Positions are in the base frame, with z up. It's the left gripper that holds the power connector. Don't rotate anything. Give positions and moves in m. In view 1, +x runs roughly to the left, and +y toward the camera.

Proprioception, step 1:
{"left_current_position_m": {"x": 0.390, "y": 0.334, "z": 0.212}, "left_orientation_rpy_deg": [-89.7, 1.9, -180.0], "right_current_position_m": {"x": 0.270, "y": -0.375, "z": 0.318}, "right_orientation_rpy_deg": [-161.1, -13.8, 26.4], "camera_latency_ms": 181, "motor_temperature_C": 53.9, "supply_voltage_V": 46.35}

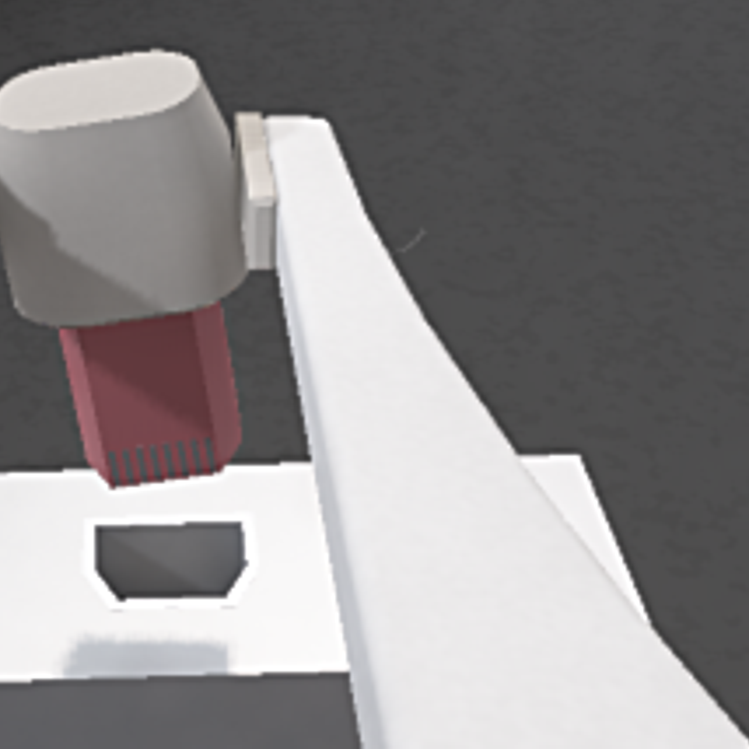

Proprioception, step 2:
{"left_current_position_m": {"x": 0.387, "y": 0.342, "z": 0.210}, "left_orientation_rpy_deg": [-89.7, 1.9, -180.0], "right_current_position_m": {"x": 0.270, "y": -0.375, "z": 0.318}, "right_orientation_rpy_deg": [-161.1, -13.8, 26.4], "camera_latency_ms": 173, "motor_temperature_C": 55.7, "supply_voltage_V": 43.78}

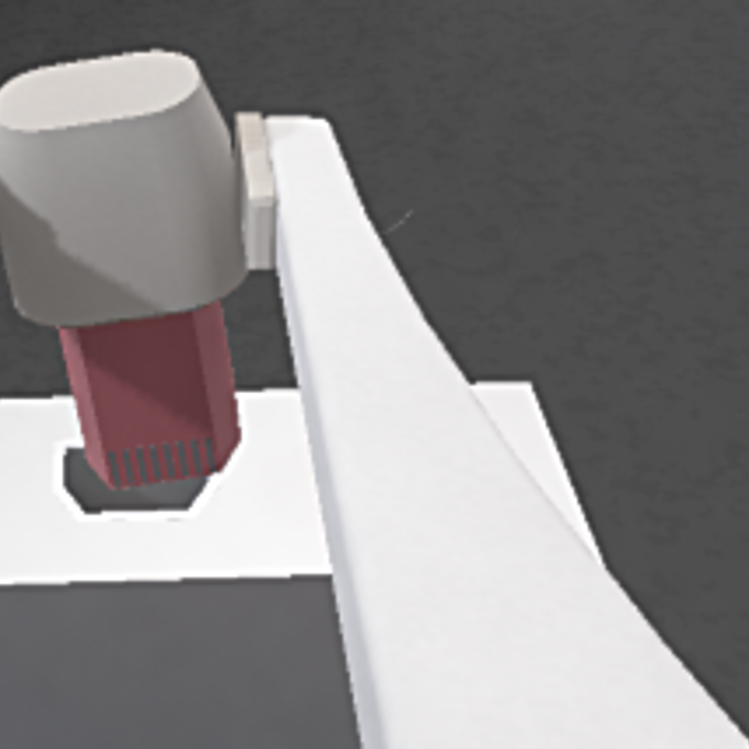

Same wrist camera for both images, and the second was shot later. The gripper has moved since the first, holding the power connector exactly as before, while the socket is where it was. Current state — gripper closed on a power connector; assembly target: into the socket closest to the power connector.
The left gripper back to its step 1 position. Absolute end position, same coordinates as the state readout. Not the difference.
{"x": 0.390, "y": 0.334, "z": 0.212}
